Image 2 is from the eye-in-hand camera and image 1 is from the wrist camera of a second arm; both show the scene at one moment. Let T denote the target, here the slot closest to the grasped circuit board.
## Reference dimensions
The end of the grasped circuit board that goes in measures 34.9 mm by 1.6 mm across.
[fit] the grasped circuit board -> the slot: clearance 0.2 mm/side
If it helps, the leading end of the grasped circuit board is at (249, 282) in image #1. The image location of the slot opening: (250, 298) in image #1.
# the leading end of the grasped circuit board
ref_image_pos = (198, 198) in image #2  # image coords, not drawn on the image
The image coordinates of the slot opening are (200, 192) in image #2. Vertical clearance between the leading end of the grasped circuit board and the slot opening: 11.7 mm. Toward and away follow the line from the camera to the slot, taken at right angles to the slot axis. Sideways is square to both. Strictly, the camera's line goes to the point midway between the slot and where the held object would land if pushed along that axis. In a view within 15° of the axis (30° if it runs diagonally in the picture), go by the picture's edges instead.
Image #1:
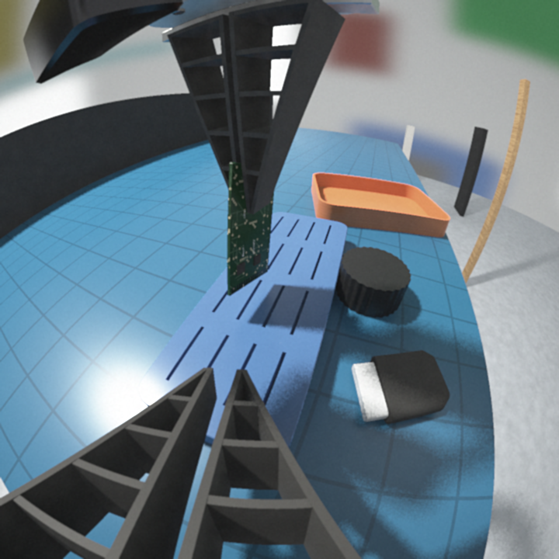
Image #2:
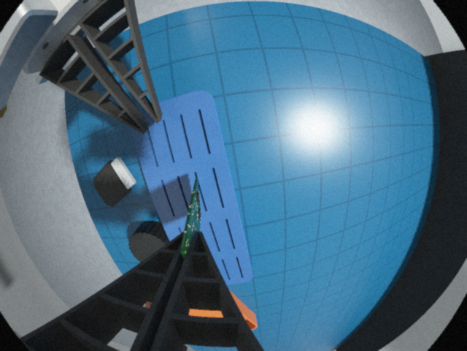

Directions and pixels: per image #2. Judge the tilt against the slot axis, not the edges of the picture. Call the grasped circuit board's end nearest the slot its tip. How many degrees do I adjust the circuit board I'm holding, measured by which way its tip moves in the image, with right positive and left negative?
7°
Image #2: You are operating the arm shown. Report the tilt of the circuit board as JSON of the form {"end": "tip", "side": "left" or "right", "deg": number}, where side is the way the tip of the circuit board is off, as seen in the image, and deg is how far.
{"end": "tip", "side": "left", "deg": 7}
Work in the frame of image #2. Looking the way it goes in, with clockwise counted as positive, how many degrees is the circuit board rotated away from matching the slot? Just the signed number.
+13
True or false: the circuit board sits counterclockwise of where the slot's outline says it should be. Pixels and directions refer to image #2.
False.
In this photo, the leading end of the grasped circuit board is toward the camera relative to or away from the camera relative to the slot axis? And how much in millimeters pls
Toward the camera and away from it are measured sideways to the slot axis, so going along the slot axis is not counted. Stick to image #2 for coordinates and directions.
away, 0.1 mm
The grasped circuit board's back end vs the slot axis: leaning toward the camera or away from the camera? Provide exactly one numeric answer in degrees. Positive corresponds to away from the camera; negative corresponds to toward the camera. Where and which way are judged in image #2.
10
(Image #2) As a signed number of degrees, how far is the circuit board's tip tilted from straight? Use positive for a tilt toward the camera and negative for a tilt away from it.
+10°
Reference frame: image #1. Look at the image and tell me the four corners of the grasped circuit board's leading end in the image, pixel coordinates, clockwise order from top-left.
(227, 295), (265, 271), (267, 272), (229, 296)
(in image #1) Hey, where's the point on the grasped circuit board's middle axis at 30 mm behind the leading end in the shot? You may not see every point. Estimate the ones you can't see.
(251, 229)
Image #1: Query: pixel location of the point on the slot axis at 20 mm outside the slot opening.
(248, 270)
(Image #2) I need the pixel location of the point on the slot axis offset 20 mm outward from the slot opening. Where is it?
(196, 202)
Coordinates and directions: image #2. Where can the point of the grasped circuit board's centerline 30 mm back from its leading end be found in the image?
(194, 225)
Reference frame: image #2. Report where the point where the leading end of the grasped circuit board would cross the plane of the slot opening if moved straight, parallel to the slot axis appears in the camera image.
(200, 192)
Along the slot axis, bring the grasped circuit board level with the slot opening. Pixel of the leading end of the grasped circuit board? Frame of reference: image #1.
(250, 298)
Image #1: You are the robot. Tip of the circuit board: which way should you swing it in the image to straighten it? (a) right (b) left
a
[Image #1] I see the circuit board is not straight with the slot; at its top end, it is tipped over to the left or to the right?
It is tipped to the right.
